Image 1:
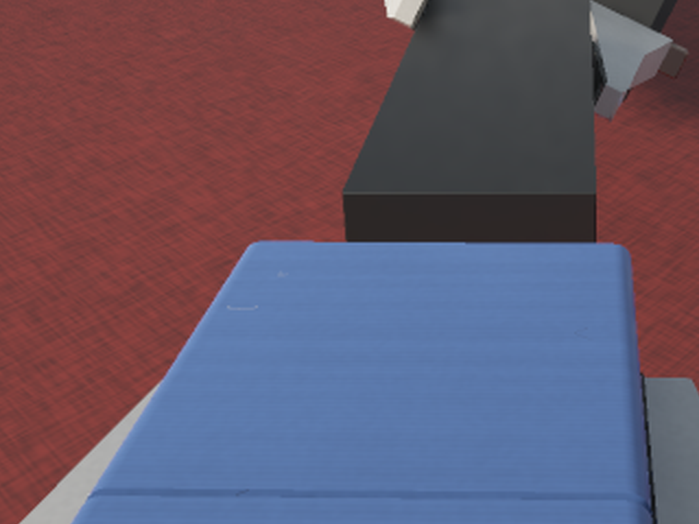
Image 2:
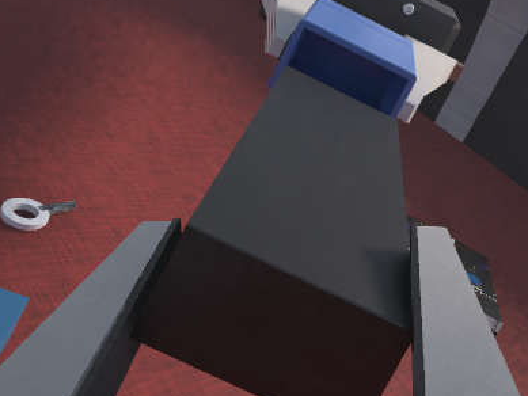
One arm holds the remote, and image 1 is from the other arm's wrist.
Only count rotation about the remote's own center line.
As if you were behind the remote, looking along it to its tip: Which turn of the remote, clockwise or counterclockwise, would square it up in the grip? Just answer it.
counterclockwise
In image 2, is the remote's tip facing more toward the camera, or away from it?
away
